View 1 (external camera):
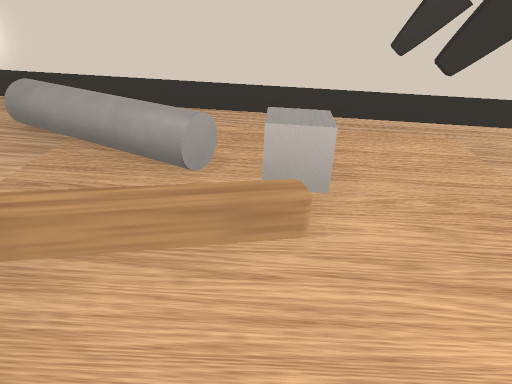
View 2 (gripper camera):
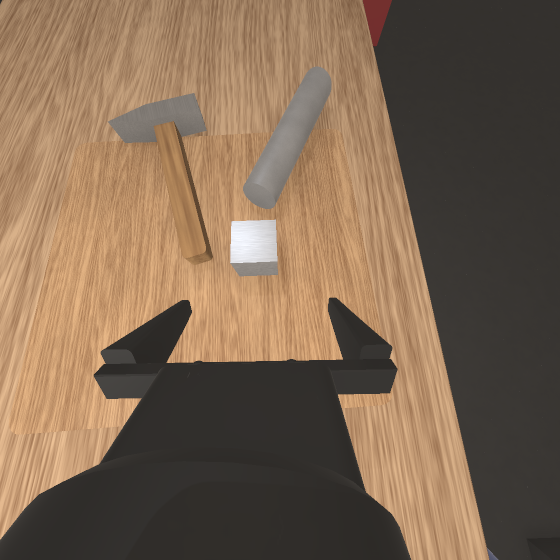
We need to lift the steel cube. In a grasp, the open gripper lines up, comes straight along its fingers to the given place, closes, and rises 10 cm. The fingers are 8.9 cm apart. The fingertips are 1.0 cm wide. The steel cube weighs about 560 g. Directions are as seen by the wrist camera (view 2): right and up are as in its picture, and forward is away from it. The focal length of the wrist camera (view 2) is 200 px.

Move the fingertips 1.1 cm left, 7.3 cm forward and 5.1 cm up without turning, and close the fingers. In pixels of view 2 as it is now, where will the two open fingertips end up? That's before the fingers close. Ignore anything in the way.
(211, 246) and (299, 245)

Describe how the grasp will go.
It's held firmly, and lifts cleanly.

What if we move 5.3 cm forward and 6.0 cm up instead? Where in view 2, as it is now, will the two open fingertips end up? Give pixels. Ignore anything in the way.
(216, 233) and (314, 231)

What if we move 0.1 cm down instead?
(190, 308) and (328, 306)

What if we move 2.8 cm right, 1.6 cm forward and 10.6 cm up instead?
(239, 157) and (361, 155)

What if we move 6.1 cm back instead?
(111, 330) and (371, 325)

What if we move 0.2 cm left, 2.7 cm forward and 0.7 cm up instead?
(203, 293) and (317, 291)

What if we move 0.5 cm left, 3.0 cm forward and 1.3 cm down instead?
(201, 317) and (312, 315)

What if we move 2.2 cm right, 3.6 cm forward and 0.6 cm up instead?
(236, 293) and (343, 291)
